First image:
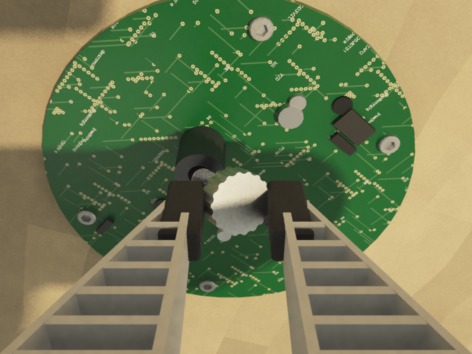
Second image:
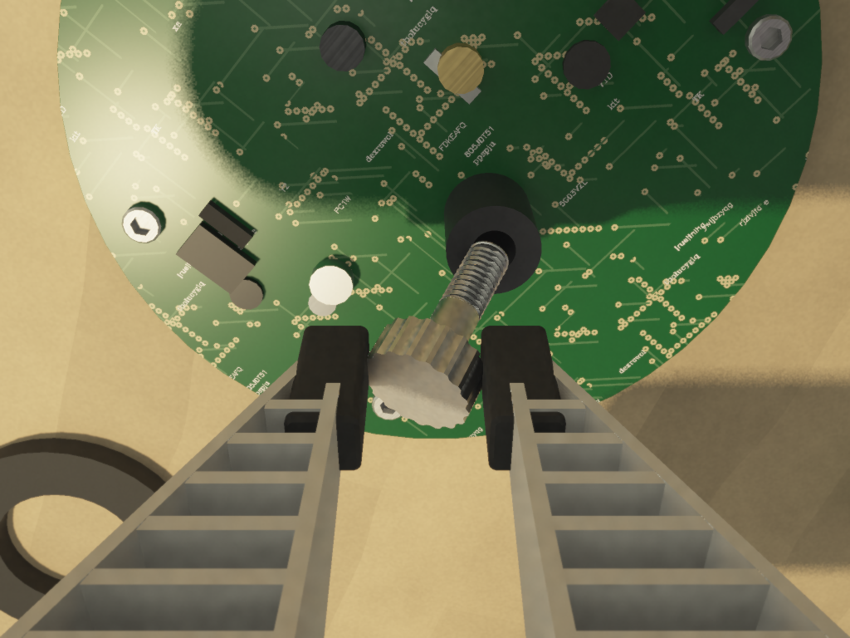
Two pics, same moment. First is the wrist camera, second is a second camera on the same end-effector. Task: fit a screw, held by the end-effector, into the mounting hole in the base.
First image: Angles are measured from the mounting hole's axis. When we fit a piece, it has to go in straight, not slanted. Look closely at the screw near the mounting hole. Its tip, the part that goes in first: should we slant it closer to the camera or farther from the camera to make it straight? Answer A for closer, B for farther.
A

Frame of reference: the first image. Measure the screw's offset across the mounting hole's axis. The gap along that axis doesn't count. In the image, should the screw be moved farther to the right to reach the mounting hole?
No

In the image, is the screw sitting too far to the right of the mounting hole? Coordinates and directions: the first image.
Yes

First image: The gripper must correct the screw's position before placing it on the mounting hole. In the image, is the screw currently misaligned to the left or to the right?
To the right

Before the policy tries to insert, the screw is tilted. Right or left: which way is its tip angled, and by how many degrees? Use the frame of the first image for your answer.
Left, 21 degrees
